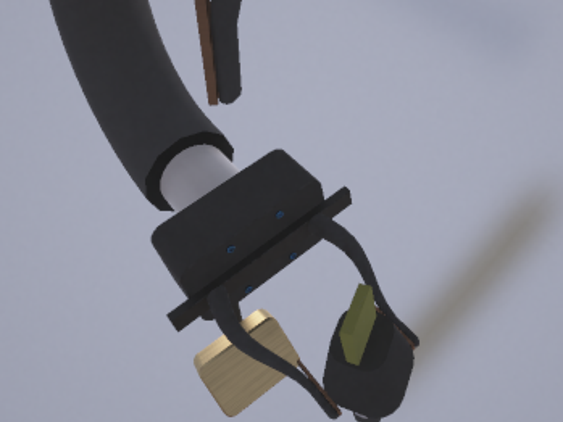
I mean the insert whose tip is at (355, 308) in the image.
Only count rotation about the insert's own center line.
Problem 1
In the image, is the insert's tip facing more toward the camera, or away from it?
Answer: Toward
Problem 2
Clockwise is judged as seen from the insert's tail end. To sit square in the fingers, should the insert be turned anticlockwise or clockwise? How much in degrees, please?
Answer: 29° anticlockwise
